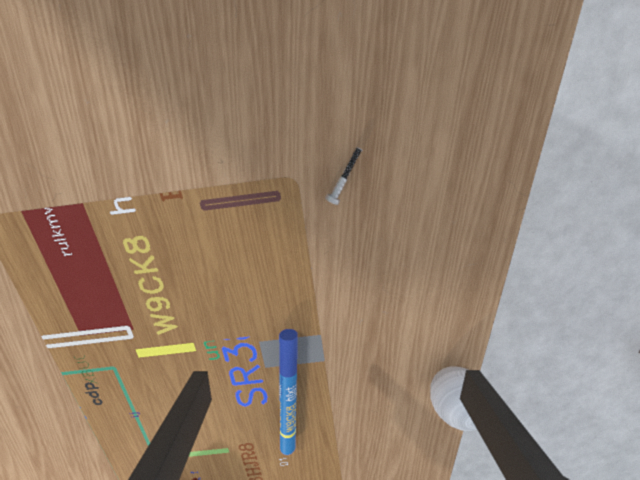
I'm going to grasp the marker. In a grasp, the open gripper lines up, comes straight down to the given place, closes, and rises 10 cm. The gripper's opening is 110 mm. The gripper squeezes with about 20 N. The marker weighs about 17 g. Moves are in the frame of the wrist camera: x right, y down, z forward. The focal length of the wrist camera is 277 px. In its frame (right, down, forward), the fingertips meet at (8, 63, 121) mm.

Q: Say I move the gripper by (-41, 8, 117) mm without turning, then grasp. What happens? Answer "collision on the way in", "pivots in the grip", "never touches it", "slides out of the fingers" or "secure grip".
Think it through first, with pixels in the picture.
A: Open fingertips: (215, 322) and (344, 322)
Their height above the table: 10 mm
Way in: clear.
Between the pads: nothing. They close 5 mm to the side of it.
Answer: never touches it
